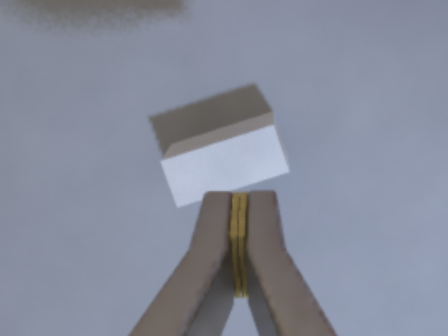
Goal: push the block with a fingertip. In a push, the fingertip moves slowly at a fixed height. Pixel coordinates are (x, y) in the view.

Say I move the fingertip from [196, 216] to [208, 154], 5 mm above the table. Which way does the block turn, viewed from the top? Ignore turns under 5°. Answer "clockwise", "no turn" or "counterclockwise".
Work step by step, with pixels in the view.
In the view, it goes mostly up.
The center of mass is at [227, 157]. Projected to the push's height, it's at [228, 151].
The push's line passes left of the center of mass.
Pushing up, left of the center of mass, turns it clockwise.
Answer: clockwise
